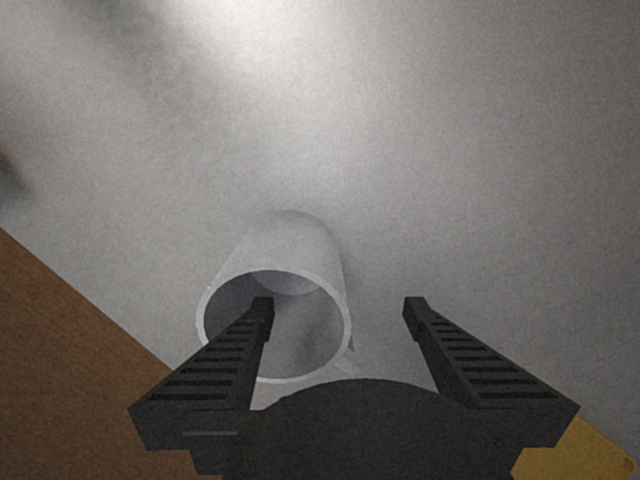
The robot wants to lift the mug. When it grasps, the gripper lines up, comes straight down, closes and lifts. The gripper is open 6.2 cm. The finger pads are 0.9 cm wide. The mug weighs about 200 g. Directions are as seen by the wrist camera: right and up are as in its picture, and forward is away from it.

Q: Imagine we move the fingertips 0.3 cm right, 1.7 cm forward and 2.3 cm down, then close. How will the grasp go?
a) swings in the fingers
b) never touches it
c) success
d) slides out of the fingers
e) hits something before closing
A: c
